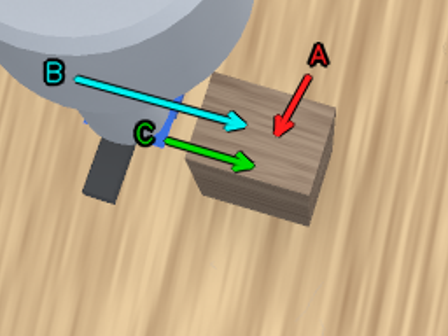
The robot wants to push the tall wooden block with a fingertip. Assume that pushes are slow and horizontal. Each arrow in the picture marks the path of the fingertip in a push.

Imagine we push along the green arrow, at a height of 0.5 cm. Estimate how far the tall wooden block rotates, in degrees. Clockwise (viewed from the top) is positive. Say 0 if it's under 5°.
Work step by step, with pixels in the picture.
The push goes from (167, 140) to (250, 165).
In the picture, it goes mostly right.
The center of mass is at (264, 154). Projected to the push's height, it's at (266, 170).
The push's line passes through the center of mass.
Pushing right, through the center of mass, slides it with almost no turn.
Answer: 0
